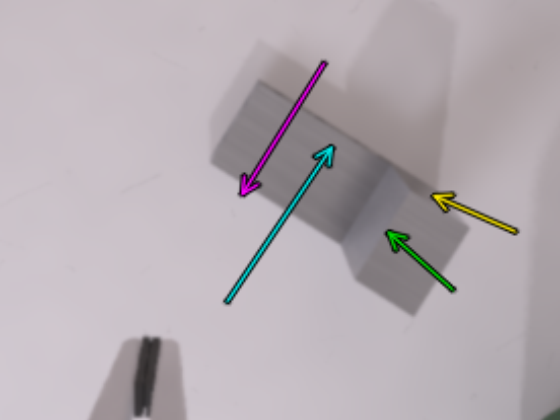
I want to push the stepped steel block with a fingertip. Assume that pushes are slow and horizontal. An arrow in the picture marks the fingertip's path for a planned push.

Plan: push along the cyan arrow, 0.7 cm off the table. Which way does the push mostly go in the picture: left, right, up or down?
up

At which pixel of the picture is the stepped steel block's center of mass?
(359, 204)

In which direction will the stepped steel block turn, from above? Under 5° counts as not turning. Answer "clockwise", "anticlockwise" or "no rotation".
clockwise
